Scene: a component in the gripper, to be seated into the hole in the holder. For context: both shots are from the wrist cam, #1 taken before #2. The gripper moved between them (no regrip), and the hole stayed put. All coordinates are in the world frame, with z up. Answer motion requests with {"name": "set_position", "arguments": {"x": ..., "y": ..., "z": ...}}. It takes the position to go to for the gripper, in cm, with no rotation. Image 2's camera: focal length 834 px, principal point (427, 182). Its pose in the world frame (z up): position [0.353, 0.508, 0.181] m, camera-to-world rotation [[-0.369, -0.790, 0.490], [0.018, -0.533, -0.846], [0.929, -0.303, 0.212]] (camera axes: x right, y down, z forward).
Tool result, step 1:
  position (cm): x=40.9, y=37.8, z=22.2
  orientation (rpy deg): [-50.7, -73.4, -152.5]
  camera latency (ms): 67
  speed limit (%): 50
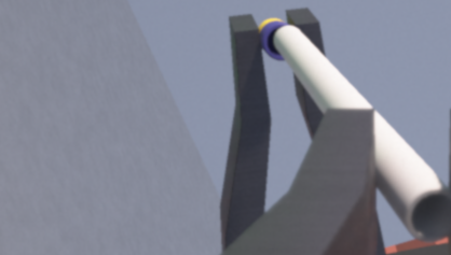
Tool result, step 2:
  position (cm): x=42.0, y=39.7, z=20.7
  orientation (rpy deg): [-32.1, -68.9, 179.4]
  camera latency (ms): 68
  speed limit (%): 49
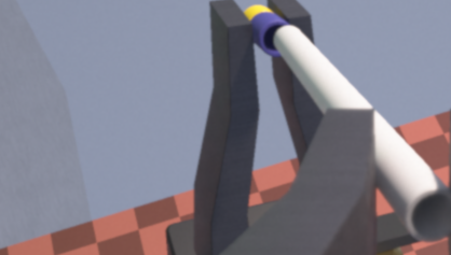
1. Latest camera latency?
68 ms

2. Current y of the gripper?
39.7

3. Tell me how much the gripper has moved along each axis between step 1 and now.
x=1.1, y=1.9, z=-1.5

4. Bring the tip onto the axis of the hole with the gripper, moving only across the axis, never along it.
{"name": "set_position", "arguments": {"x": 41.9, "y": 39.6, "z": 20.5}}

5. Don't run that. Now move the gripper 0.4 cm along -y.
{"name": "set_position", "arguments": {"x": 42.0, "y": 39.3, "z": 20.7}}
